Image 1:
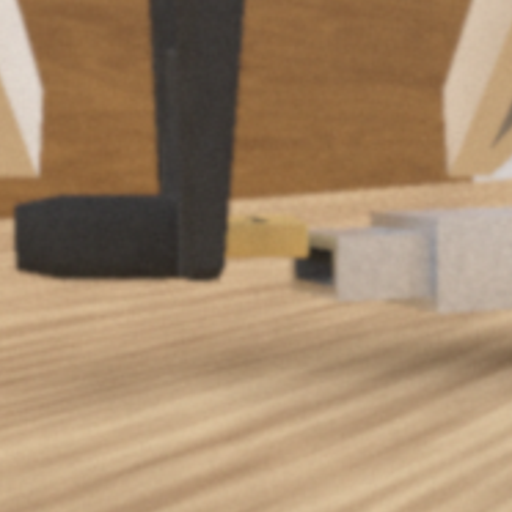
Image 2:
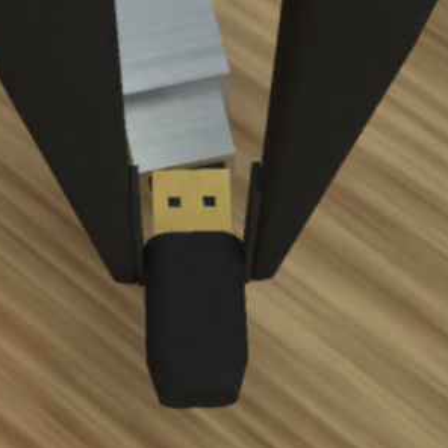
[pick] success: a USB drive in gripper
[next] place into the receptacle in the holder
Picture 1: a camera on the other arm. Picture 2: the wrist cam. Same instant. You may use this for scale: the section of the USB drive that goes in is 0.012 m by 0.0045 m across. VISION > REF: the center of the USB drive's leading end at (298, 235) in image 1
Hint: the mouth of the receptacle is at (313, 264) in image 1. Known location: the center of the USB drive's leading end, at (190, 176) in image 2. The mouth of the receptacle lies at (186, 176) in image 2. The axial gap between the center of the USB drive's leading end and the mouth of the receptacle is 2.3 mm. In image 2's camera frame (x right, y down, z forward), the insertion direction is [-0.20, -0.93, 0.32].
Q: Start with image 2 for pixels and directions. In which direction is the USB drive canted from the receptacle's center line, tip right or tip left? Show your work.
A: Tip at (190, 176)
30 mm back along its center line: (197, 356)
If it were straight, that would be at (233, 353)
The difference has a component of 36.1 px left
At about 6.85 px/mm, that's 36.1 / 6.85 = 5.3 mm
Its rear end leans asin(5.3 / 30) = 10° that way, so its tip points right
Answer: Right
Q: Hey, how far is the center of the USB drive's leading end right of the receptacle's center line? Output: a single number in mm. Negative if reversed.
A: 0.6
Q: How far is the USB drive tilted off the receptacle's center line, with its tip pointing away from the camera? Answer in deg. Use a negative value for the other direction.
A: 2
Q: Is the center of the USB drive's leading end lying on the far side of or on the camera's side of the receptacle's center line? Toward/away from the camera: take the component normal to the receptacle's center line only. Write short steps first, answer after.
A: Image 2: tip at (190, 176), receptacle at (186, 176)
Image 1: tip at (298, 235), receptacle at (313, 264)
Let g be the gap along the axis, d the offset away from image 2's camera, and s the offset to the right in image 2
s ≈ 0.6 mm
In image 2 it looks 0.2 mm out along the axis: 0.88 g + 0.48 d = 0.2
In image 1 it looks -4.0 mm across the axis (down is positive): 1.0 d + 0.02 s = -4.0
Solving: g = 2.4 mm, d = -4.0 mm
Answer: Camera's side
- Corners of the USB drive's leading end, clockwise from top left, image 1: (288, 214), (308, 222), (308, 257), (287, 247)
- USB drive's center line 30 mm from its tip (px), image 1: (67, 237)
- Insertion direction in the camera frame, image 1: [0.94, -0.04, 0.35]
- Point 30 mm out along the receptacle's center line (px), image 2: (228, 348)
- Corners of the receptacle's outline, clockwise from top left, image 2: (147, 176), (225, 160), (225, 175), (149, 191)
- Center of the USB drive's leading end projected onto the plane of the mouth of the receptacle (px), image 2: (187, 163)
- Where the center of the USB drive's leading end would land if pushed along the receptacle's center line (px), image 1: (314, 234)
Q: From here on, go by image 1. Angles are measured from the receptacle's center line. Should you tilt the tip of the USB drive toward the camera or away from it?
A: away
